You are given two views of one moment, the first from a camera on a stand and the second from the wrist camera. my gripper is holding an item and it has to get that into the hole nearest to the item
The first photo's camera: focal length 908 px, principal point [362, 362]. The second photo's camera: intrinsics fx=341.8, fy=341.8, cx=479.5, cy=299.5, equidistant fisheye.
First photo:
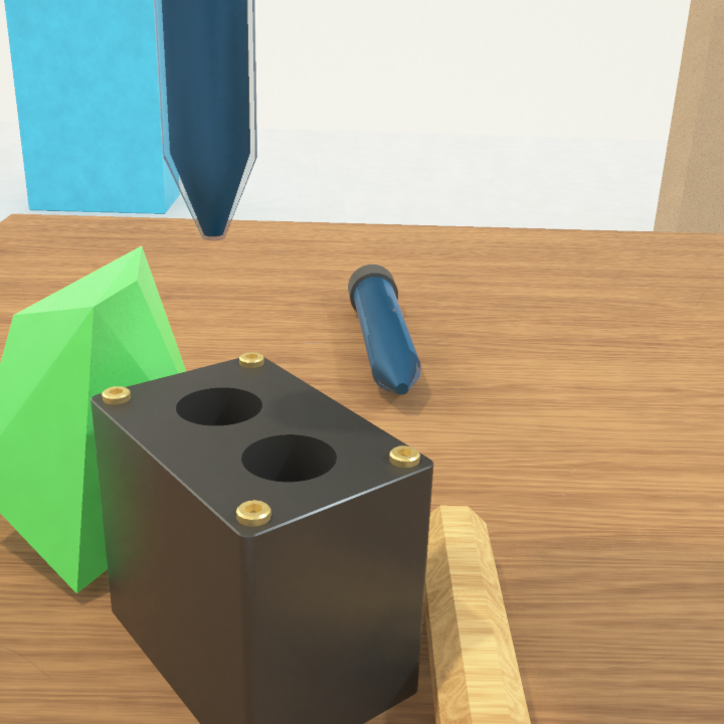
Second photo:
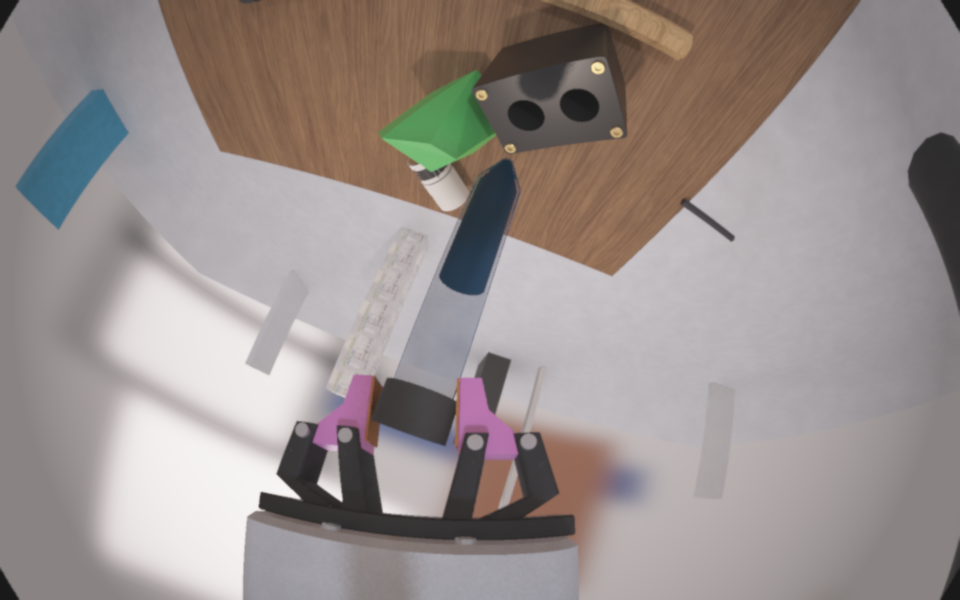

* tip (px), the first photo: [213, 237]
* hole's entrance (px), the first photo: [219, 405]
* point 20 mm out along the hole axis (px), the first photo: [216, 331]
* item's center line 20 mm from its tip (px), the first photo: [210, 150]
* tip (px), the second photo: [507, 161]
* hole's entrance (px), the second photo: [526, 115]
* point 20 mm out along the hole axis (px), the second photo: [518, 134]
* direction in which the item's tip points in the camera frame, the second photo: [0.29, -0.86, 0.42]
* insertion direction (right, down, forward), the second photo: [0.29, -0.86, 0.42]
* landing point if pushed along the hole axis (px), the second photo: [526, 115]
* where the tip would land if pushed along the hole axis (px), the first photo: [219, 405]
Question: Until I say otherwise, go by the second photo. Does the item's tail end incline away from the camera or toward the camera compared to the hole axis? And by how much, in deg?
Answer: 0°
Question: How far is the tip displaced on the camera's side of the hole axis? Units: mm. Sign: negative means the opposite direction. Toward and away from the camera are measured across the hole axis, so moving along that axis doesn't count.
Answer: 0.1
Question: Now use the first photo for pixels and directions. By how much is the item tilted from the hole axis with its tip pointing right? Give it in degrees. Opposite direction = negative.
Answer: 0
